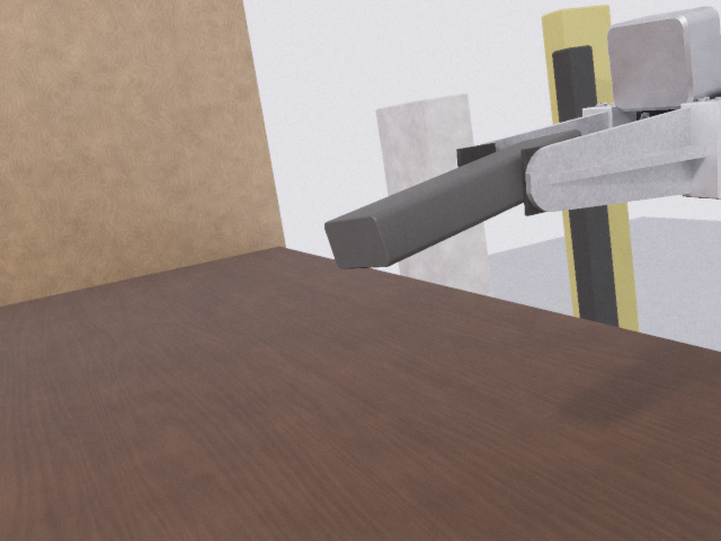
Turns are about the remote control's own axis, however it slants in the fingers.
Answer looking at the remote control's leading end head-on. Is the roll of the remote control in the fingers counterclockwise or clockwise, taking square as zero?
Counterclockwise
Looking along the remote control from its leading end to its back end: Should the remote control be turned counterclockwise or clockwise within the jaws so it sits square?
Clockwise
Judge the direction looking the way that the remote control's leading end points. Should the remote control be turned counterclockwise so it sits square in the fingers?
Yes
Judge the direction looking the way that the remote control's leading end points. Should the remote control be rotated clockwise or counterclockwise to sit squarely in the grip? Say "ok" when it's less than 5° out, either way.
Counterclockwise
